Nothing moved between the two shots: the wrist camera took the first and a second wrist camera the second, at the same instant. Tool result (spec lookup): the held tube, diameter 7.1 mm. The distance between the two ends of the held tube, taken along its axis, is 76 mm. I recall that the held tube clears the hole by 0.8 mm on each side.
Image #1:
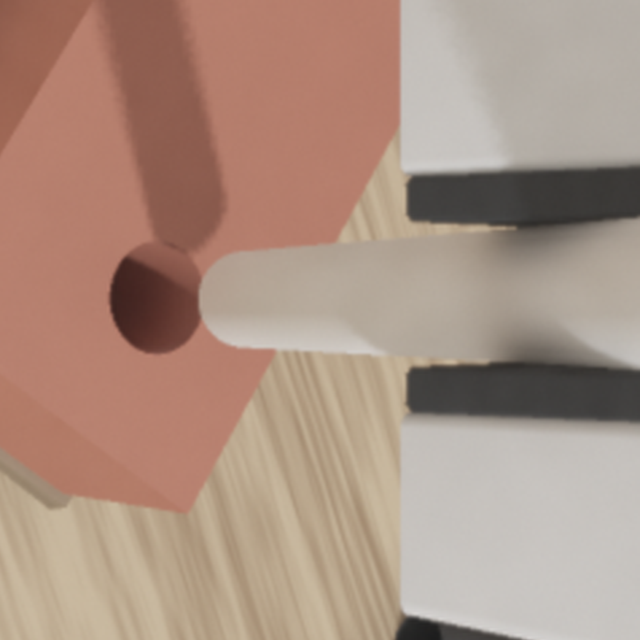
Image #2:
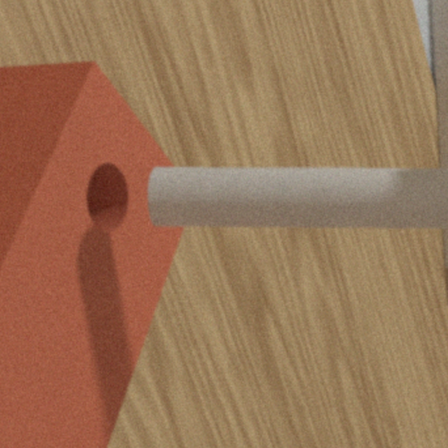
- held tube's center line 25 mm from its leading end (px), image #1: (365, 297)
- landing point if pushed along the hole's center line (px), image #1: (182, 299)
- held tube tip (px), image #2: (156, 196)
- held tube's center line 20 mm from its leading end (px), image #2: (322, 197)
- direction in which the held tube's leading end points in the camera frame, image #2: [-1.00, -0.01, 0.08]
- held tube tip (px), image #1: (244, 299)
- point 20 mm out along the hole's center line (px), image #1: (313, 298)
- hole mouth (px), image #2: (108, 197)
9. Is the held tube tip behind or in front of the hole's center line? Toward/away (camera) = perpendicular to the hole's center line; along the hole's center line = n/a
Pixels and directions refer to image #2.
in front
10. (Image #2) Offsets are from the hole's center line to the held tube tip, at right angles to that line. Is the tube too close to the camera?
Yes.
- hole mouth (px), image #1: (157, 297)
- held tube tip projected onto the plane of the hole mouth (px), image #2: (97, 196)
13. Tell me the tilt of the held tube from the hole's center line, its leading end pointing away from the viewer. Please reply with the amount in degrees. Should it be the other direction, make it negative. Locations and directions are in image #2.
-17.1
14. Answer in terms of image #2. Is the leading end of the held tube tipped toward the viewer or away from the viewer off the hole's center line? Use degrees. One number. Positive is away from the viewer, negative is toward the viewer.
-17.1
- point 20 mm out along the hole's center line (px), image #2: (251, 197)
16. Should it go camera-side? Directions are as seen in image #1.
Yes.
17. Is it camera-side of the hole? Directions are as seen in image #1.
No.
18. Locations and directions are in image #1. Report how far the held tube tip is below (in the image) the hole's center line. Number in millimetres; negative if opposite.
0.1
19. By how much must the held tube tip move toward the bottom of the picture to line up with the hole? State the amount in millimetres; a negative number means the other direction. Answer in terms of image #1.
-0.1
